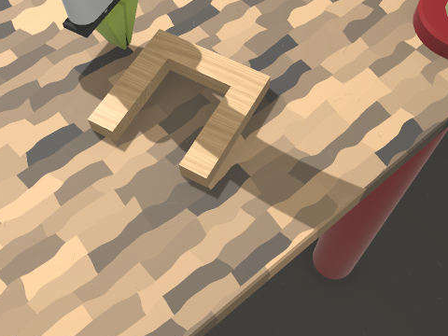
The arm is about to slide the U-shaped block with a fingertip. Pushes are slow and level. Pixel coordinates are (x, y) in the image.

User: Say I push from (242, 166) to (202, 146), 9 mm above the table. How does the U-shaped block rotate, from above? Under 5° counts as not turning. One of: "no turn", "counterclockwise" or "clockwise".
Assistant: clockwise
